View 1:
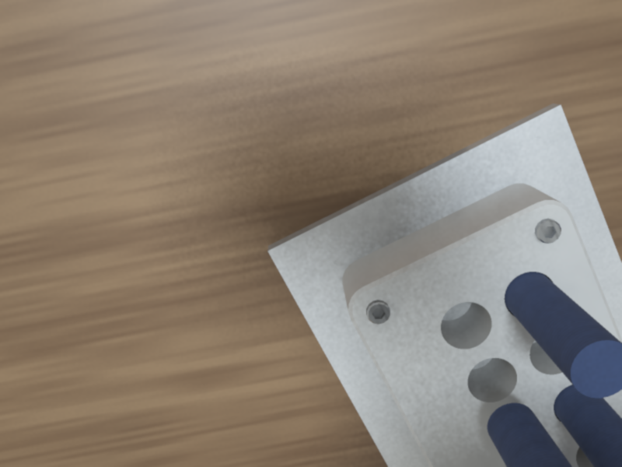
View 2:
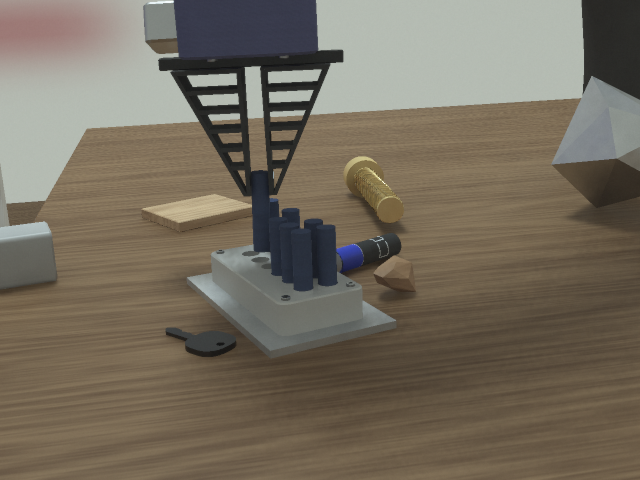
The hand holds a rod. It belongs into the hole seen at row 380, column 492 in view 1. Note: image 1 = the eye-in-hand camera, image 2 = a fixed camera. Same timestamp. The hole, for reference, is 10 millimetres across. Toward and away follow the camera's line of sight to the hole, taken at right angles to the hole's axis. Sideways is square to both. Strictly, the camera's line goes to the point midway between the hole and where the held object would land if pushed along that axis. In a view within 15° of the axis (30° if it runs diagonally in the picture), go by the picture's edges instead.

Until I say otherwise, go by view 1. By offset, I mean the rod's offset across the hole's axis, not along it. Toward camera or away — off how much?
5.6 mm away from the camera.

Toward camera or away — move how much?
5.6 mm toward the camera.

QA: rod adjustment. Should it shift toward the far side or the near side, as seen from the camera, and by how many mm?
Near side, 5.6 mm
